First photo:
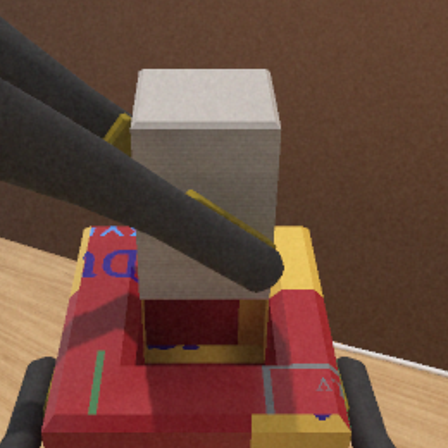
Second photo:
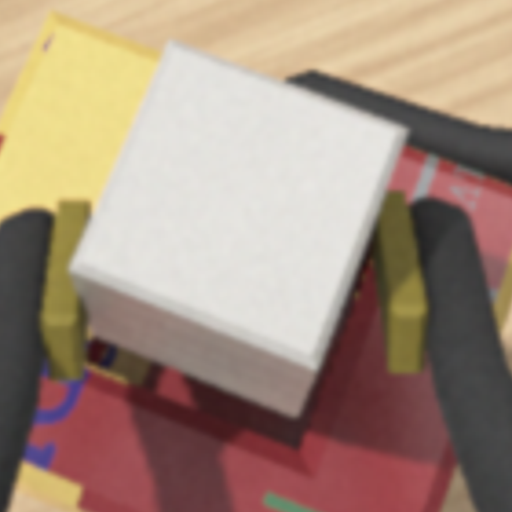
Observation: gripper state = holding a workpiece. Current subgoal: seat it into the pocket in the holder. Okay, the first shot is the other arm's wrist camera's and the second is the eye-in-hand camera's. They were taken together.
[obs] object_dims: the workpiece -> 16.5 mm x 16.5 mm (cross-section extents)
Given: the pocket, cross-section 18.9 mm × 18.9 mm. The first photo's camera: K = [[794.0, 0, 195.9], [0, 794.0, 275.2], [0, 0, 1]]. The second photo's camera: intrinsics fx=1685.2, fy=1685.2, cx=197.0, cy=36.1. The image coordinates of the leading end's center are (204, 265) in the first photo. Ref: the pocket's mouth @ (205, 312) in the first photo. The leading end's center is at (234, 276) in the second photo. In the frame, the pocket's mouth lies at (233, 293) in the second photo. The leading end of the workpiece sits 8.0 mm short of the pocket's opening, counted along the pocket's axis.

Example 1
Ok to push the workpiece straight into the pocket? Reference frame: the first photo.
Yes. It's lined up and straight, so push it straight in.
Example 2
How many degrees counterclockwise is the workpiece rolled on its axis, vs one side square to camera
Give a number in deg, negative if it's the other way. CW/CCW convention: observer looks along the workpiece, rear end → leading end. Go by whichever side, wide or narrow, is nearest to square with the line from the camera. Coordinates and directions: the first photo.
1
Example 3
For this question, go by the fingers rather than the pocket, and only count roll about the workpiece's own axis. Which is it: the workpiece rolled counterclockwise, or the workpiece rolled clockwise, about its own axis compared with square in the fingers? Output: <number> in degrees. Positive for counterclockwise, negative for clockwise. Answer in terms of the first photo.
-23
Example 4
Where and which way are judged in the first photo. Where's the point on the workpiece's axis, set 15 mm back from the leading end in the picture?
(204, 167)
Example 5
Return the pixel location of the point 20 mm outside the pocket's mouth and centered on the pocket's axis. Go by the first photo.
(206, 188)
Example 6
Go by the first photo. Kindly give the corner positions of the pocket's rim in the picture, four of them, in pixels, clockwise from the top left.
(142, 272), (267, 272), (278, 357), (134, 357)
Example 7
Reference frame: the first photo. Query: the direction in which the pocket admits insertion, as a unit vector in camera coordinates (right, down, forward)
[0.00, 0.81, 0.59]
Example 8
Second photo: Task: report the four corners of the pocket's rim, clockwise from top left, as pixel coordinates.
(169, 146), (383, 230), (301, 449), (79, 358)
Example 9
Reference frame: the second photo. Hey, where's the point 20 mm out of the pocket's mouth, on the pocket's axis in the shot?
(238, 238)
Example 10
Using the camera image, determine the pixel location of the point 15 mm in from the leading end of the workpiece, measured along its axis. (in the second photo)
(238, 231)
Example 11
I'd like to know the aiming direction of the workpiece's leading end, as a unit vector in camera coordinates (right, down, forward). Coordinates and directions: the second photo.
[0.00, 0.34, 0.94]
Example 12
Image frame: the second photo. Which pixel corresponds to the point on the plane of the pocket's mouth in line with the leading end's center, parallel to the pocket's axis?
(232, 296)
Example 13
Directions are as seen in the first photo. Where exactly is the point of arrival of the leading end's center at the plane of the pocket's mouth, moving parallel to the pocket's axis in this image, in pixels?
(203, 311)
